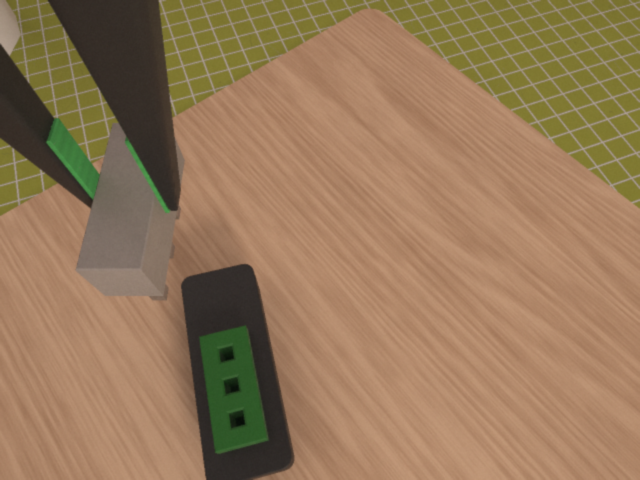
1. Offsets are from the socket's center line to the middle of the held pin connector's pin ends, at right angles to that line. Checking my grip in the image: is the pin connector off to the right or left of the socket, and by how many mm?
Left, 9 mm
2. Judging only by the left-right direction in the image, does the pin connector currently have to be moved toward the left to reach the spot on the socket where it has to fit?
No
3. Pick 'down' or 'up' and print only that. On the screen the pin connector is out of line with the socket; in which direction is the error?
up
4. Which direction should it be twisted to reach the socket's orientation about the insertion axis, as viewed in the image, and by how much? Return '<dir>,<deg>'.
counterclockwise,14.2
